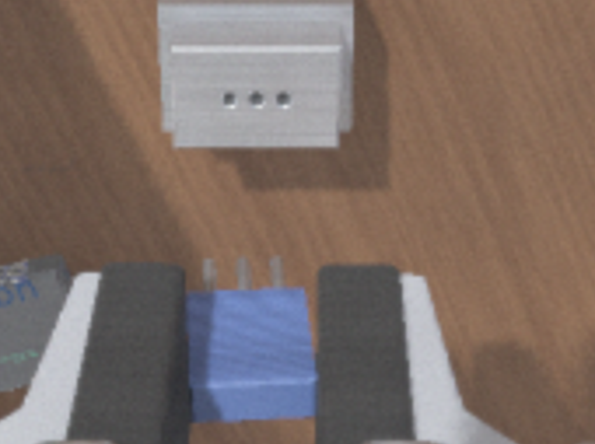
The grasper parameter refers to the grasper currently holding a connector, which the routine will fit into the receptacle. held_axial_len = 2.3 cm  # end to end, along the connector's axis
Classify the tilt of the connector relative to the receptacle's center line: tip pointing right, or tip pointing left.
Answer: Left
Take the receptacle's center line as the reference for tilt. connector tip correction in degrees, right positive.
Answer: 3
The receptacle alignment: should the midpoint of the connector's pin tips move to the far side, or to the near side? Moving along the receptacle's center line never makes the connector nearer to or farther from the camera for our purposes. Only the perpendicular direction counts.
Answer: Far side
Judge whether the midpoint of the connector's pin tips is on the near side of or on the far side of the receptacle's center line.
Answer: Near side
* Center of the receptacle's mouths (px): (256, 100)
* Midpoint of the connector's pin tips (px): (242, 262)
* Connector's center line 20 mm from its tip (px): (251, 381)
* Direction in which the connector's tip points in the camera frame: [-0.11, -0.52, 0.85]
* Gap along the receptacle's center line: 4.34 cm
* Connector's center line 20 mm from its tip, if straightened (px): (240, 381)
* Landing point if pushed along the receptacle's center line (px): (247, 77)
